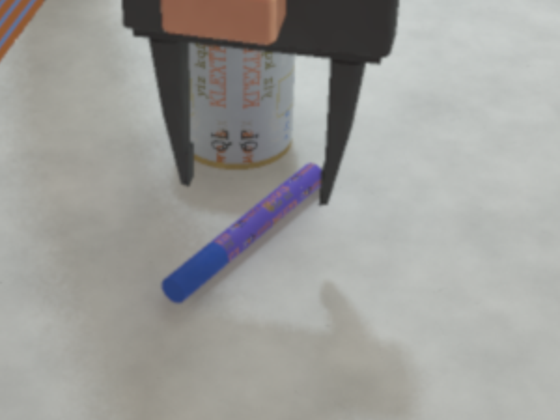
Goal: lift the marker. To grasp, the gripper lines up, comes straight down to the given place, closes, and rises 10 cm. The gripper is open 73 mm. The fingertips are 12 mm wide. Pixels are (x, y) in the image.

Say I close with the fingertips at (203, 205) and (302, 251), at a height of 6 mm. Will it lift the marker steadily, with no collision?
Yes
